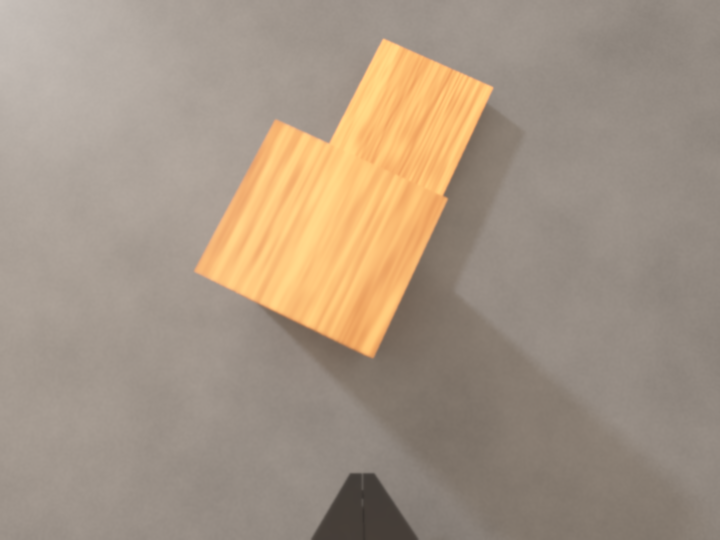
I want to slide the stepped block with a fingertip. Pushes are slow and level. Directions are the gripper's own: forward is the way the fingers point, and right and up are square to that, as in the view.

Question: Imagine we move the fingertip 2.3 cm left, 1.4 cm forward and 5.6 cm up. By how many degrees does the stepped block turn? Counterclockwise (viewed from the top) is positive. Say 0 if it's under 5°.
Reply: -14
